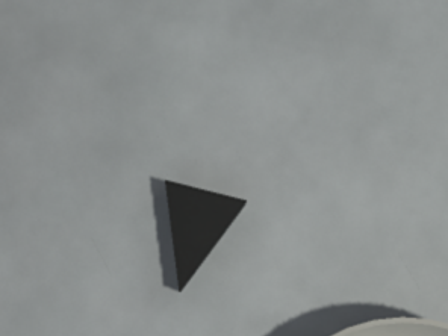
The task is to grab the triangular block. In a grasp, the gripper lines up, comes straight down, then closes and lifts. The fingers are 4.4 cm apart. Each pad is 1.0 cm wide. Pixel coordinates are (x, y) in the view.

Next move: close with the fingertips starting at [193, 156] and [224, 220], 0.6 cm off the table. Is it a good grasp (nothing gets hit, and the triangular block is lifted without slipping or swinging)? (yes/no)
no
